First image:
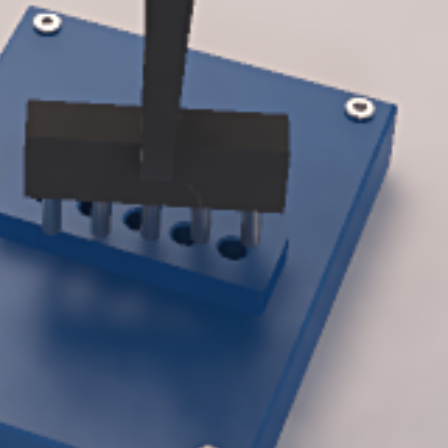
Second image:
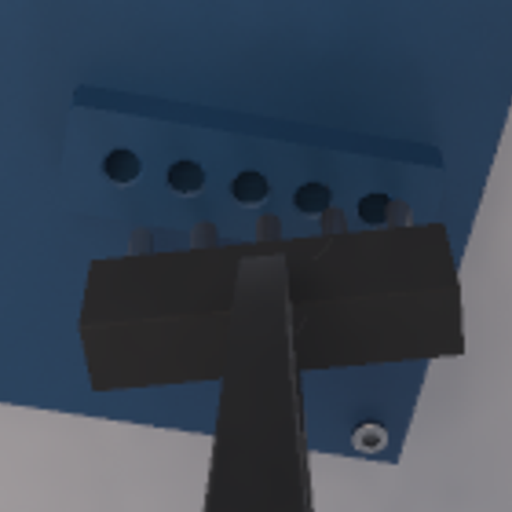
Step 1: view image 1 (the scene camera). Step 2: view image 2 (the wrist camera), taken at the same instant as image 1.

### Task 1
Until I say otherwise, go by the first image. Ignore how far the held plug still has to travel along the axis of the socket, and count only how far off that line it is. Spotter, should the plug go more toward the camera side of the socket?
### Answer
No

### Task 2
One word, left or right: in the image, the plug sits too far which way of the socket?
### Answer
right

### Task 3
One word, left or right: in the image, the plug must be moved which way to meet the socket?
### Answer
left

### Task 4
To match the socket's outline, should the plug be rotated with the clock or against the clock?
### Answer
with

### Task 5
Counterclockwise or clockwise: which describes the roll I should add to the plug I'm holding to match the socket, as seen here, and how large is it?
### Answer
Clockwise, 18.2°.
